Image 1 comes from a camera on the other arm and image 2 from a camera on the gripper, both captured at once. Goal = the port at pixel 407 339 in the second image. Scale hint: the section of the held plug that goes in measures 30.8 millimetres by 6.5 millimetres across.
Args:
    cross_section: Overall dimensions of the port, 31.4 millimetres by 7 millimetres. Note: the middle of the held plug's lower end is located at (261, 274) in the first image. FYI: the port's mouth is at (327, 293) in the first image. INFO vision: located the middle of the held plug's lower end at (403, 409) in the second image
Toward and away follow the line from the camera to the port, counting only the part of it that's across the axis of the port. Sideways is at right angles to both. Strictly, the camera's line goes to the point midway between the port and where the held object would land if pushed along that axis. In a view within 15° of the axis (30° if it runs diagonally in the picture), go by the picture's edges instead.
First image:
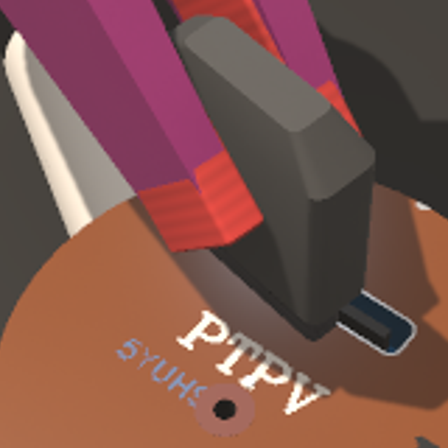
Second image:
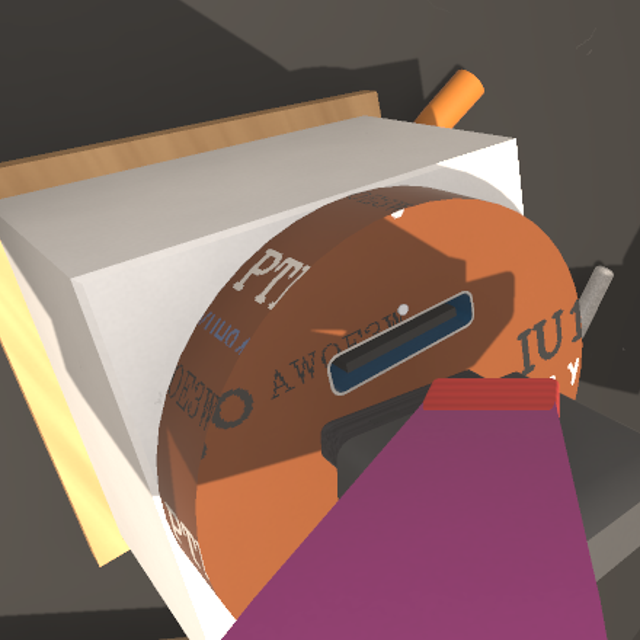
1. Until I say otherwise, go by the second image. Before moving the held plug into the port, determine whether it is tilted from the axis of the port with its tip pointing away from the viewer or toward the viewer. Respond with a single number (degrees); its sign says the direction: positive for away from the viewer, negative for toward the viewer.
1

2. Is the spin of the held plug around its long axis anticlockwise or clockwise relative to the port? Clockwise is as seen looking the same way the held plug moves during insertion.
clockwise

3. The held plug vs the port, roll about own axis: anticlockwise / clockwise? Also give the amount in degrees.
11 degrees clockwise
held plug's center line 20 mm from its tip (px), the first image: (259, 198)
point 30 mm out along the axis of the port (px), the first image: (336, 181)
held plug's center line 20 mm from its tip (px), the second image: (476, 458)
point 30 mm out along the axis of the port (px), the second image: (520, 396)
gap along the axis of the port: 7.6 mm
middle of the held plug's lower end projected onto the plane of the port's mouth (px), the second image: (379, 394)
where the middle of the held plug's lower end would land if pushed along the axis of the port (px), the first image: (261, 300)

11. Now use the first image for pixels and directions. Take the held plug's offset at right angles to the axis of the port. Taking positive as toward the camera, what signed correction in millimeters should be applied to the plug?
-1.9 mm

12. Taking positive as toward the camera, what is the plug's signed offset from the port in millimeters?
+1.9 mm

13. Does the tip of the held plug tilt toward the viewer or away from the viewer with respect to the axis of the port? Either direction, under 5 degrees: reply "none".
none
